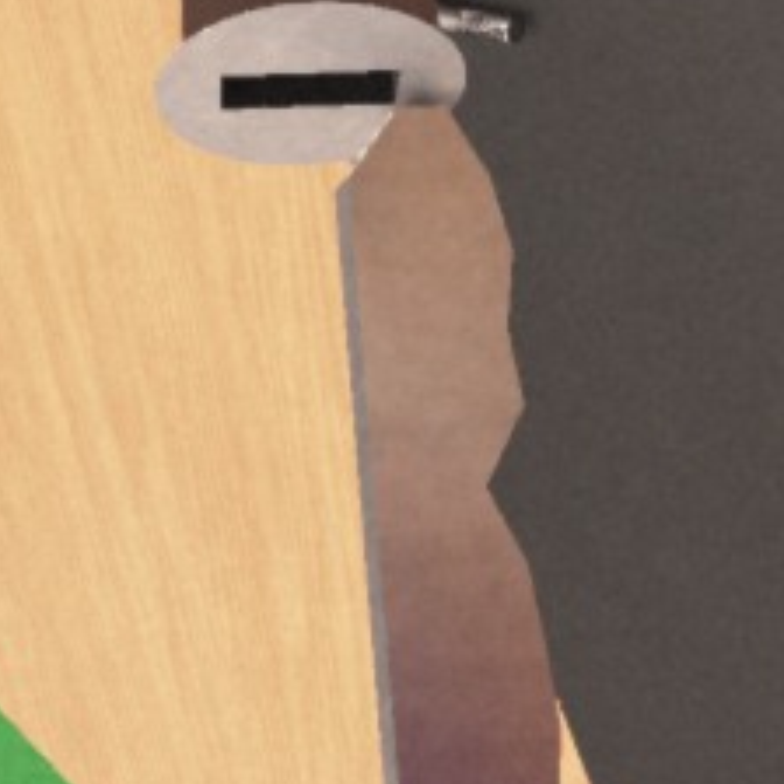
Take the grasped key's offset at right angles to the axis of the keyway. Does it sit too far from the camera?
Yes.

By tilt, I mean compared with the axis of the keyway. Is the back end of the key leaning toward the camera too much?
No

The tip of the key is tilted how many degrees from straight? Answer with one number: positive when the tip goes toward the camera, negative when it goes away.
+15°

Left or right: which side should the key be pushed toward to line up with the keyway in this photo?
left

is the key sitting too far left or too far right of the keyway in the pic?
too far right
